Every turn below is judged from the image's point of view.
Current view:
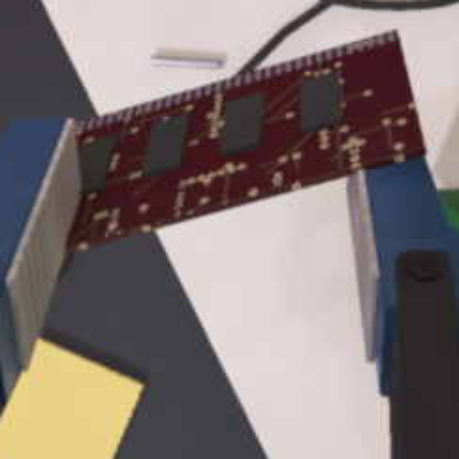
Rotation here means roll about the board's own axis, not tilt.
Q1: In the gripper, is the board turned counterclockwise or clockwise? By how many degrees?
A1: 19° counterclockwise

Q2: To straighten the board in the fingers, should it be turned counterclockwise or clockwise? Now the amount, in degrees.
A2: 19° clockwise
